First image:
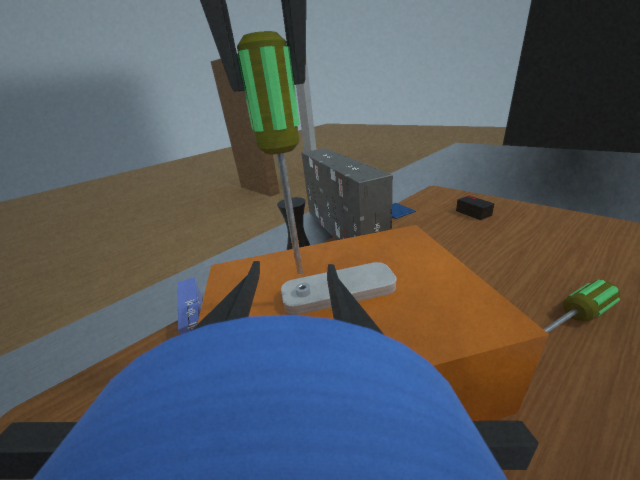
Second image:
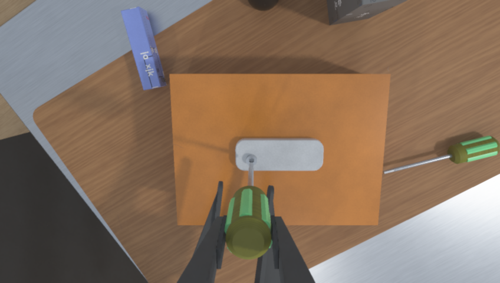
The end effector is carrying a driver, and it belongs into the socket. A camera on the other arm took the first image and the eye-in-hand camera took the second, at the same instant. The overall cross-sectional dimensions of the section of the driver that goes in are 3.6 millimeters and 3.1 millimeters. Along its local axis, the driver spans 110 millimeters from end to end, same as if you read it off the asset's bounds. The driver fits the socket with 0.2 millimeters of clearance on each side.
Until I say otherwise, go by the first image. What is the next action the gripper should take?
It's lined up and straight, so slide it straight in.
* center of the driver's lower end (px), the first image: [300, 272]
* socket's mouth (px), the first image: [302, 287]
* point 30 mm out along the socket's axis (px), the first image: [295, 242]
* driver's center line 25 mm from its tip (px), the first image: [293, 233]
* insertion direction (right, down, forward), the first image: [0.10, 0.87, 0.48]
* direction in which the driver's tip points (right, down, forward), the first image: [0.10, 0.87, 0.48]
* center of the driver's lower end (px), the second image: [251, 164]
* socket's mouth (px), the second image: [251, 160]
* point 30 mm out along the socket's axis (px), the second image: [251, 172]
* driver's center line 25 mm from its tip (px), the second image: [250, 175]
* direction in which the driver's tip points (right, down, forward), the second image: [0.00, -0.20, 0.98]
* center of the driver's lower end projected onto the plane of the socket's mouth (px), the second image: [251, 160]
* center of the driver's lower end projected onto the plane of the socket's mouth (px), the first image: [302, 287]
